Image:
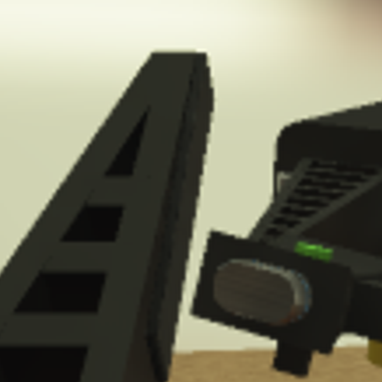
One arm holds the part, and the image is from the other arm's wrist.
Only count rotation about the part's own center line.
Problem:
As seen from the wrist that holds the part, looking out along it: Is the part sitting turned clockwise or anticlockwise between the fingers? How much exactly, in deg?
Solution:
7 degrees anticlockwise
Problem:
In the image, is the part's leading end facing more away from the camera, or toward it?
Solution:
Toward
